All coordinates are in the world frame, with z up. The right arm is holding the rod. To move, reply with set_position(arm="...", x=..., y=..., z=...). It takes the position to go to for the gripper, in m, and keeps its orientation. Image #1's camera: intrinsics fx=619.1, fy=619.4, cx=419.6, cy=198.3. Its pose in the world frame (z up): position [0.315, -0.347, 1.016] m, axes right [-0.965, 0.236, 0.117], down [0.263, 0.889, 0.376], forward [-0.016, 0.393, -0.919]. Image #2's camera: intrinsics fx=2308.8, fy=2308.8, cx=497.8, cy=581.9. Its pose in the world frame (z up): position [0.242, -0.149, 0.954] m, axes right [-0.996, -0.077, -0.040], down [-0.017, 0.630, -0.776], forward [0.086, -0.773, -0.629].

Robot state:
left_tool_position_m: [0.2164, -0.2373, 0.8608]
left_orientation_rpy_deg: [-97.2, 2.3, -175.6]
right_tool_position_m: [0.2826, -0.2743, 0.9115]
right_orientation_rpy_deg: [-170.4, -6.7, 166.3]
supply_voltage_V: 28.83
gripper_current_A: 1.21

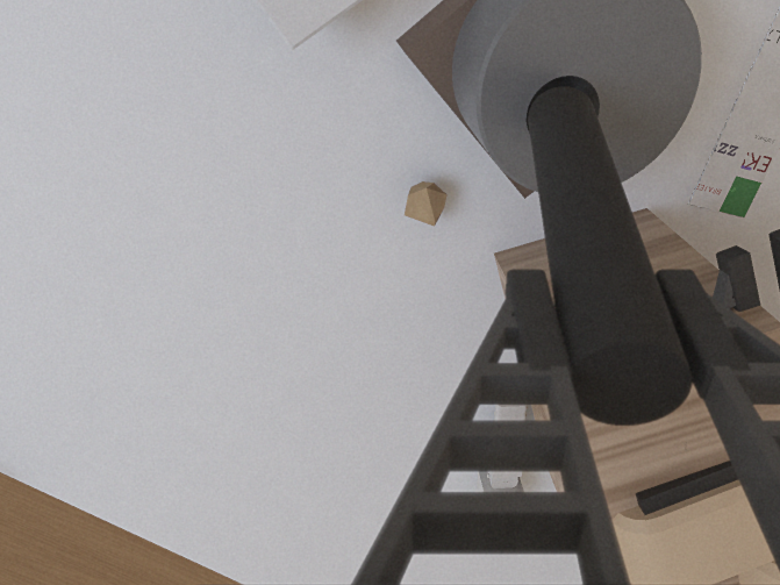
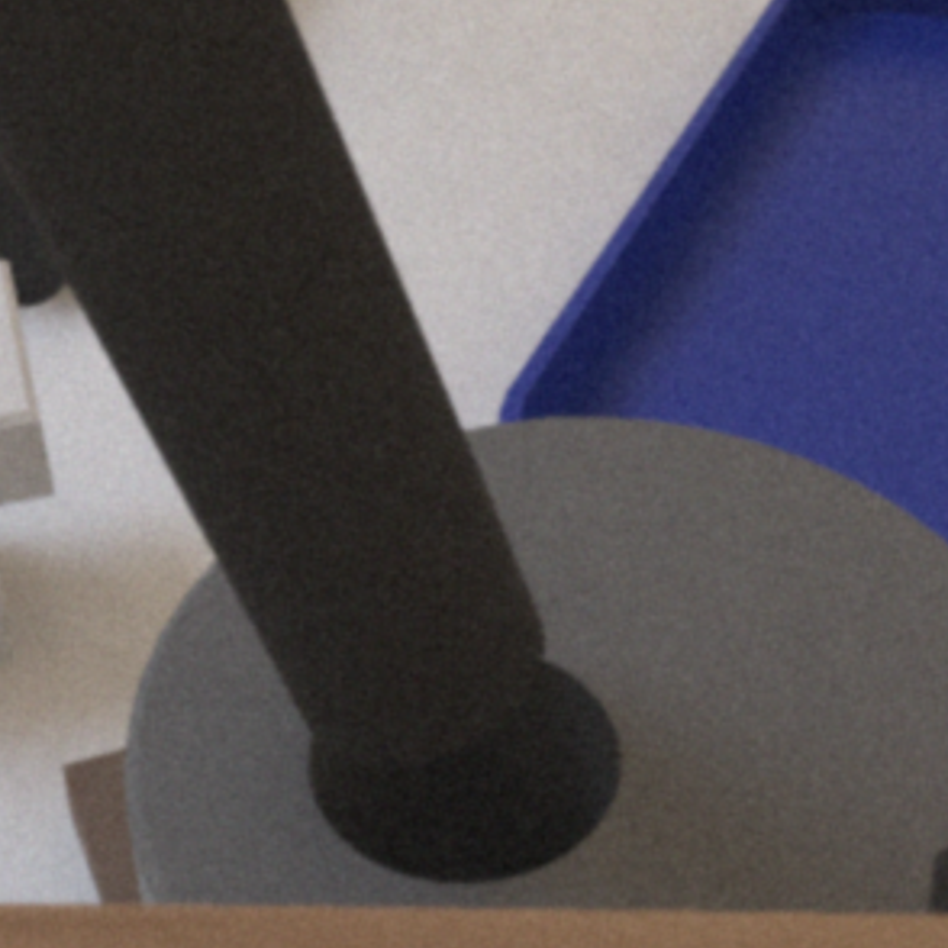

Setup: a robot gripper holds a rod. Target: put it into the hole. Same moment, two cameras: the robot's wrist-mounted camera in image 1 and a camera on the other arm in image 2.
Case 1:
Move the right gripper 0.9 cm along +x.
set_position(arm="right", x=0.2916, y=-0.2743, z=0.9115)
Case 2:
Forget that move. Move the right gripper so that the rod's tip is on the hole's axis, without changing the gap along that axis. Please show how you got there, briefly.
Now at [0.2826, -0.2743, 0.9115]
Move by [-0.0036, 0.0027, -0.0005]
x: 0.2826 - 0.0036 = 0.2790
y: -0.2743 + 0.0027 = -0.2716
z: 0.9115 - 0.0005 = 0.9110
So: set_position(arm="right", x=0.2790, y=-0.2716, z=0.9110)
